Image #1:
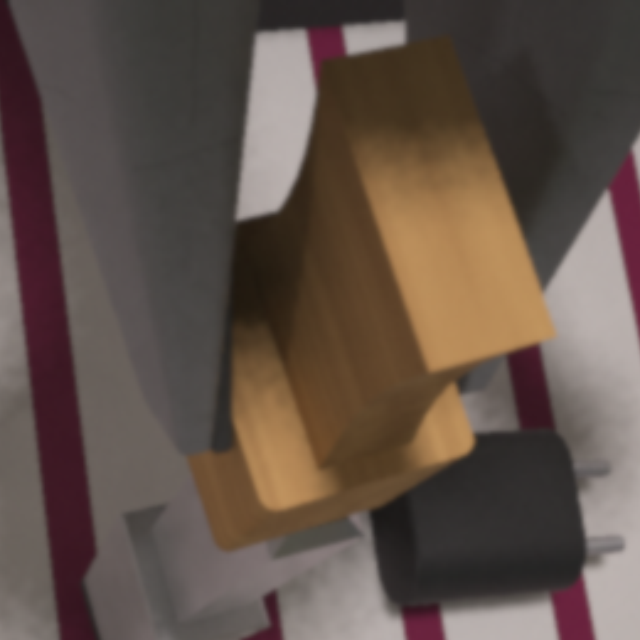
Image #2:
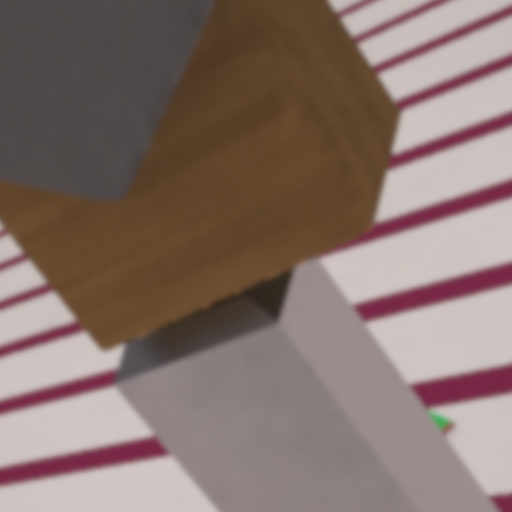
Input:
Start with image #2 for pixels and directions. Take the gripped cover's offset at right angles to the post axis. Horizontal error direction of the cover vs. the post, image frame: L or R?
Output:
R
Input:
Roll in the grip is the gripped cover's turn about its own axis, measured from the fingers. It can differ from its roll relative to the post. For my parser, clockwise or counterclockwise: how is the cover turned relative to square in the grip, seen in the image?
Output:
counterclockwise
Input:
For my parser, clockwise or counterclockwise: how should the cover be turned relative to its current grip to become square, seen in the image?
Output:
clockwise
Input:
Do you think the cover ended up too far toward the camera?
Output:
Yes
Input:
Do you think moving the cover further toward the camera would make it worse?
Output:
Yes
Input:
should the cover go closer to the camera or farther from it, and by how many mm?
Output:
farther from the camera, 0.9 mm
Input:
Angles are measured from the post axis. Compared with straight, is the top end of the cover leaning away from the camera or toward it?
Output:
Away
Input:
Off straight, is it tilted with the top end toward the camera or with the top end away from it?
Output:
Top away
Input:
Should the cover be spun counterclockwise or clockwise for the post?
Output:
Clockwise
